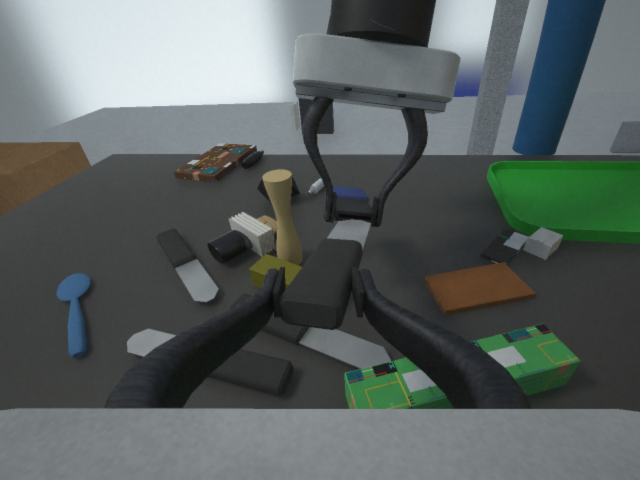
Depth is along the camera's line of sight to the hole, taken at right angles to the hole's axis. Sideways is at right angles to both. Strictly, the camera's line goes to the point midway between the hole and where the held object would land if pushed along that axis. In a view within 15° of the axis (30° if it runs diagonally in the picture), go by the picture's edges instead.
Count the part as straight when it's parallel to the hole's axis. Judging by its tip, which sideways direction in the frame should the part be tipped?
Left

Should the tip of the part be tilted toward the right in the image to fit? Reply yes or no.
no

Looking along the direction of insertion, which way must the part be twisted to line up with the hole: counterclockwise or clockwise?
clockwise

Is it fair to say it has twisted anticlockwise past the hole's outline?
Yes

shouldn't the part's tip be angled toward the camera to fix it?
yes

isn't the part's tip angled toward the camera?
no
